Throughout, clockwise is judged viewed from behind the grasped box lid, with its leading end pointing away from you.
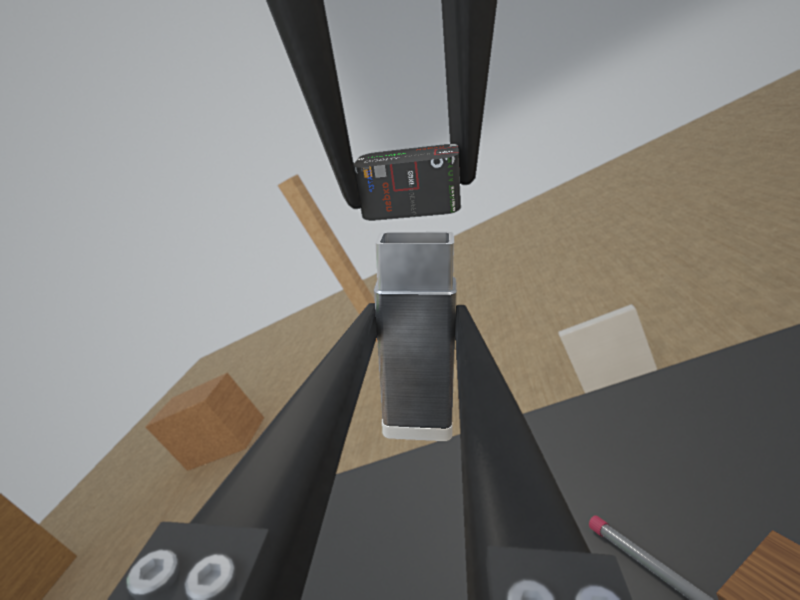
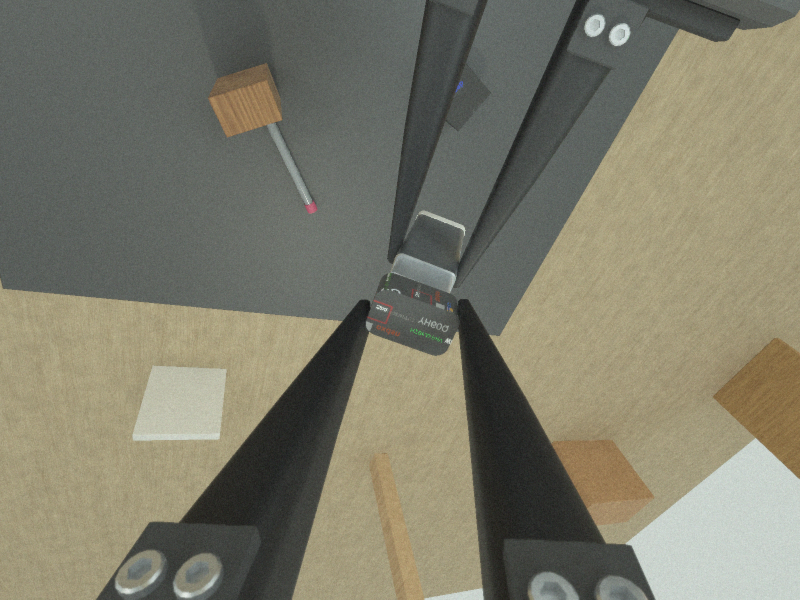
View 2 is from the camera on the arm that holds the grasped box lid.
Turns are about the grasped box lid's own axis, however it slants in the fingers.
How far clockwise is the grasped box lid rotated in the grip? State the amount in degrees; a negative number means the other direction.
22
